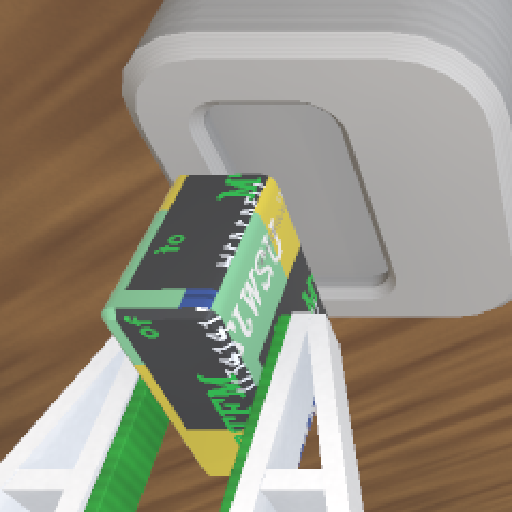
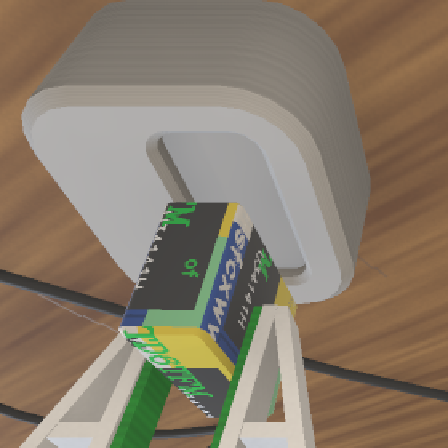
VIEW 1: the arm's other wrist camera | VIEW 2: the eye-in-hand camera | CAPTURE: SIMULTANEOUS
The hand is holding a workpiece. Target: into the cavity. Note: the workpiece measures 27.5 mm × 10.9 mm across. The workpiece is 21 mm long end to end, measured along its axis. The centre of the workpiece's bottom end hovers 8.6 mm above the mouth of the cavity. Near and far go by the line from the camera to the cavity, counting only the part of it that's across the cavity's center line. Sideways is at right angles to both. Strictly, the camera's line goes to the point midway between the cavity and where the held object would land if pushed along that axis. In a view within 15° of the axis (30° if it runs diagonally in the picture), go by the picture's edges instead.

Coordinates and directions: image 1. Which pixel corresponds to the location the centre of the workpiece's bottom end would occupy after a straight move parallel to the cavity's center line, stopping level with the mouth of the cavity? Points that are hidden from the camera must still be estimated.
(282,212)

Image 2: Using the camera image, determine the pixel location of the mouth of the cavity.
(237,218)

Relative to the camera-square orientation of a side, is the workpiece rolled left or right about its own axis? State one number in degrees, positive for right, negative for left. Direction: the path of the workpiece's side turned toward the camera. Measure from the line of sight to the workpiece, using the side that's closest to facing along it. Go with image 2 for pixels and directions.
-29

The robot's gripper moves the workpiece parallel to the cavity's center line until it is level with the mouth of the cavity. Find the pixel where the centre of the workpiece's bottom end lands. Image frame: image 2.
(253,219)

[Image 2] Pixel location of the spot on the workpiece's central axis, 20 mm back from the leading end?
(206,372)

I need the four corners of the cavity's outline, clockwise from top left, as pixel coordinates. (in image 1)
(189,110), (329,110), (392,293), (282,293)

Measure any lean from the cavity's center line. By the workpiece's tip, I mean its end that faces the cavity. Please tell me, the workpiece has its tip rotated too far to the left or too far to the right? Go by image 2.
Too far to the left.

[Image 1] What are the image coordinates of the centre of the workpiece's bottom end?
(264,263)

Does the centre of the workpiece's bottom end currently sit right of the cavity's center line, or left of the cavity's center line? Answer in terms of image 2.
Right

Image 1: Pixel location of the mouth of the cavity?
(303,213)

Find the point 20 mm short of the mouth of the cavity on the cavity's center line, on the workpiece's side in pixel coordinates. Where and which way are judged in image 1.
(262,341)

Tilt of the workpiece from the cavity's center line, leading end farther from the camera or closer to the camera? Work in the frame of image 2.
Closer

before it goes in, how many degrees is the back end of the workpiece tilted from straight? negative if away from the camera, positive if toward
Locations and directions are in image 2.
-5°

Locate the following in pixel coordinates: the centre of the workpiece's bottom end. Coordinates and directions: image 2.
(240,258)

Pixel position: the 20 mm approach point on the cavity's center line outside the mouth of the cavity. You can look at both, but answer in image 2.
(201,315)

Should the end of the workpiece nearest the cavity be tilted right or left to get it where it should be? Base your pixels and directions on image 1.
left

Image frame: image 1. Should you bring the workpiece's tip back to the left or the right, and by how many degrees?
The left, 2°
